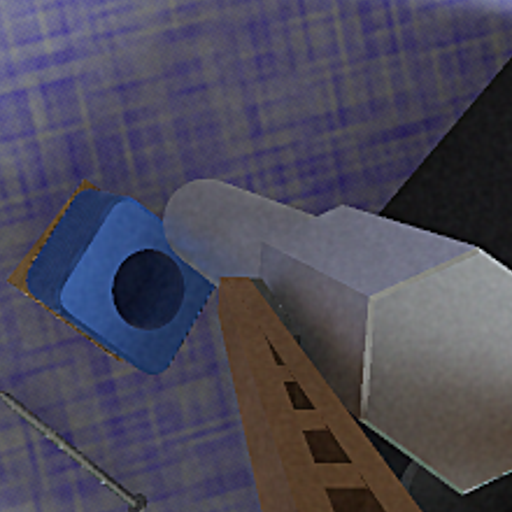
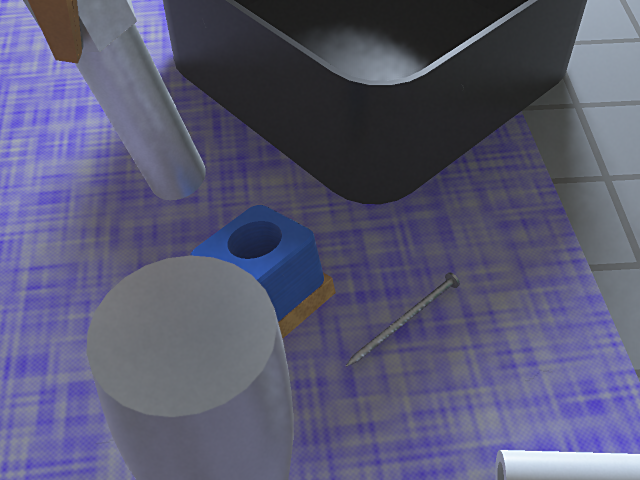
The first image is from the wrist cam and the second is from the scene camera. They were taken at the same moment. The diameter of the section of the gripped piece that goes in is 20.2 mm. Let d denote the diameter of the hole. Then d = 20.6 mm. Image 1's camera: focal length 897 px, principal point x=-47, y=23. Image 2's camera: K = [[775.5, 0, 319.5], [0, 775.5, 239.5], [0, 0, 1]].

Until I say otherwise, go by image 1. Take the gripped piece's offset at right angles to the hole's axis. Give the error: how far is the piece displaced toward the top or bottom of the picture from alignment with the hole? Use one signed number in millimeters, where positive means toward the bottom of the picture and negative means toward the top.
-20 mm
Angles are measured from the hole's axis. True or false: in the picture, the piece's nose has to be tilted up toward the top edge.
False
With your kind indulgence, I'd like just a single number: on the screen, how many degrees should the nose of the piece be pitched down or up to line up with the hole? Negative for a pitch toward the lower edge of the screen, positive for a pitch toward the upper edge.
-6°
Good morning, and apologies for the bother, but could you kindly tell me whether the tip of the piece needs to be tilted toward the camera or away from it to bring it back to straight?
Toward
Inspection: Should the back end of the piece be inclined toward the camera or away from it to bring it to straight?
The back end should be inclined 14° away from the camera.
